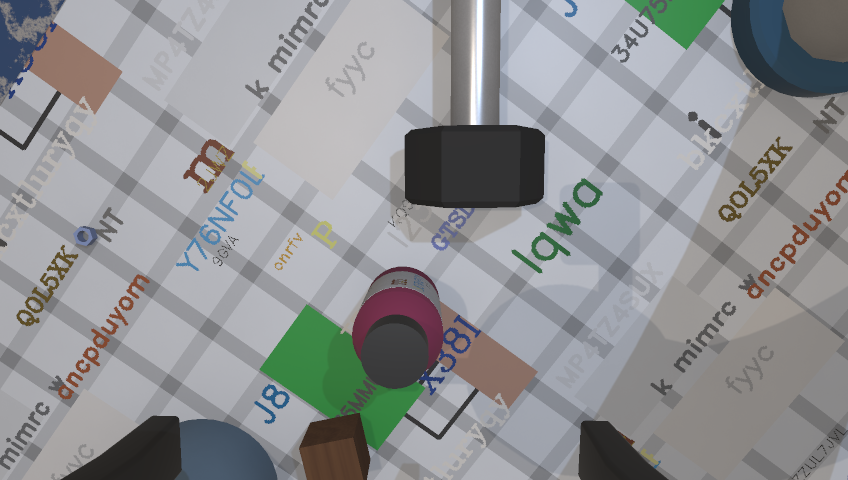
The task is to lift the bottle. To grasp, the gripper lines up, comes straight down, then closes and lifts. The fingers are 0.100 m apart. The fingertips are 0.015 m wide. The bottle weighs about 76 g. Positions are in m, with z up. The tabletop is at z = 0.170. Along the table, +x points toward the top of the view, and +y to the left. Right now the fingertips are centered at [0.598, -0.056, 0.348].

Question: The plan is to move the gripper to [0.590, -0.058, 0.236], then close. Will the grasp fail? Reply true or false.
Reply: false

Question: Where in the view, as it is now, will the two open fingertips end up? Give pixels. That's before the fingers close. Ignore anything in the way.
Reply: [294, 339] and [514, 342]

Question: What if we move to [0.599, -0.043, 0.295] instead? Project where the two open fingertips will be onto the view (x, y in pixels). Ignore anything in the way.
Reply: [210, 367] and [499, 370]

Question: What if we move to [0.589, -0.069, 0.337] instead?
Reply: [247, 454] and [613, 459]

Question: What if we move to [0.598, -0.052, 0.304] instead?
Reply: [226, 379] and [530, 382]

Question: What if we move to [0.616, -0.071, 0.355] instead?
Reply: [225, 389] and [653, 394]

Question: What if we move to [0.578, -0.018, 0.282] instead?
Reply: [158, 408] and [425, 411]

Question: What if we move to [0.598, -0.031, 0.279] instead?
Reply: [195, 352] and [461, 355]
